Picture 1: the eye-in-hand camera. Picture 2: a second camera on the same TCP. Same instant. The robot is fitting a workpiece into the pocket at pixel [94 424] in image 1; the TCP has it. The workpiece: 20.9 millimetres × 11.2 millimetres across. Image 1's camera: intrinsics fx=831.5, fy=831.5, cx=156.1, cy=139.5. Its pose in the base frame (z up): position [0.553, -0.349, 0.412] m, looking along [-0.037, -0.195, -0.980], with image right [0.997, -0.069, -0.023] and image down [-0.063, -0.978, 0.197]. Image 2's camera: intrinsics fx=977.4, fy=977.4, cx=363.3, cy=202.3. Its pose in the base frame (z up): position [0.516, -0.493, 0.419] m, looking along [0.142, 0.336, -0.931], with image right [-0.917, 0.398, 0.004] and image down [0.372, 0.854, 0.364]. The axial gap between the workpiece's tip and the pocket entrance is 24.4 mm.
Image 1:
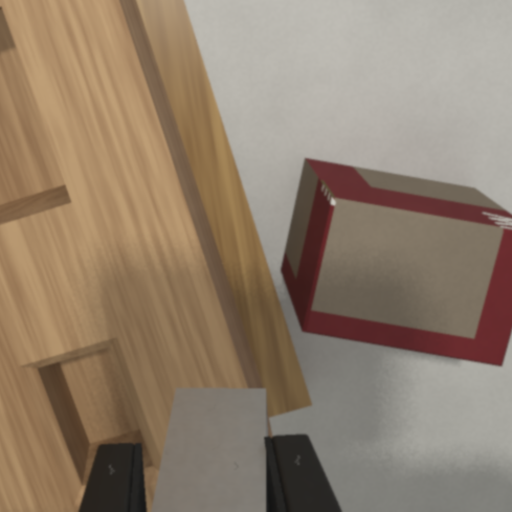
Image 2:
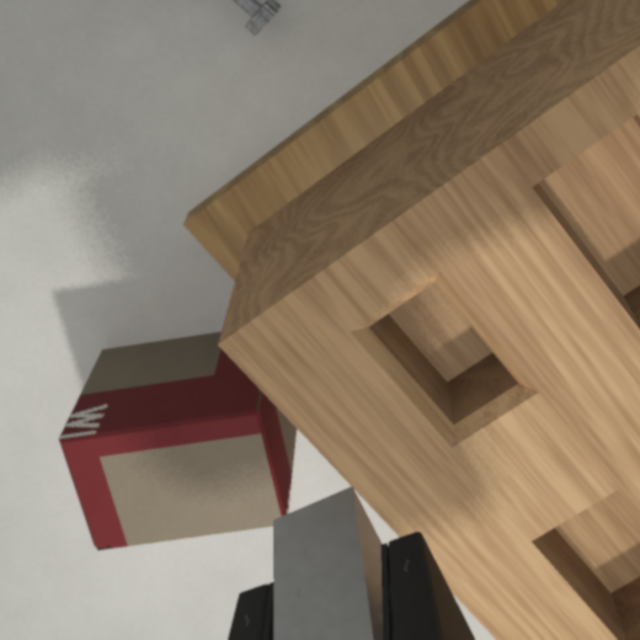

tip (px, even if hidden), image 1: (225, 457)
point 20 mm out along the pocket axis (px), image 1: (80, 502)
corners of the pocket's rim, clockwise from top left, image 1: (34, 374), (109, 352), (152, 473), (80, 493)
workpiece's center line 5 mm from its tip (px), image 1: (223, 482)
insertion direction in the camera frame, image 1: [0.02, -0.20, 0.98]
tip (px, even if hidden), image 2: (344, 558)
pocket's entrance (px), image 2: (445, 362)
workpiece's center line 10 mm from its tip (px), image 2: (350, 610)
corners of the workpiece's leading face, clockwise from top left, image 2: (283, 518), (348, 490), (403, 597), (341, 624)
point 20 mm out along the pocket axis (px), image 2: (458, 440)
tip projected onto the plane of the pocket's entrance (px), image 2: (347, 449)
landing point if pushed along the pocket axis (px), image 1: (216, 369)
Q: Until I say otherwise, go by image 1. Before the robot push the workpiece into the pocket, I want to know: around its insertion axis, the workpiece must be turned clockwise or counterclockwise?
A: Counterclockwise
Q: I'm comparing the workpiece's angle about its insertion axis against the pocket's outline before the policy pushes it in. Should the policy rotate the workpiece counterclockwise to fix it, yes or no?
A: Yes.
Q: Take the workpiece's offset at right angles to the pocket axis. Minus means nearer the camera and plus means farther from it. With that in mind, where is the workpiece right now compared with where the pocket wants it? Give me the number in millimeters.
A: -10.6 mm
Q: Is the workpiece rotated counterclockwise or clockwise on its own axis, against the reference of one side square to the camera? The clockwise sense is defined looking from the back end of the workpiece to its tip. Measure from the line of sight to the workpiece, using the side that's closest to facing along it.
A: counterclockwise
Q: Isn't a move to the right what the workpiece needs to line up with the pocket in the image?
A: No
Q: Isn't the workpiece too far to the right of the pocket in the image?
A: Yes
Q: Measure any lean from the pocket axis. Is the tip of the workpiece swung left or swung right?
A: It's swung right.
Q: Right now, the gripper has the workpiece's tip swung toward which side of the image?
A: Right
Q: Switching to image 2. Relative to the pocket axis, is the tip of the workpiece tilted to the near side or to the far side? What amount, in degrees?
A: 4° to the far side
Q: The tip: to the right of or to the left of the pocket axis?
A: left
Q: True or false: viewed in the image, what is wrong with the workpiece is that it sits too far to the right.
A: False
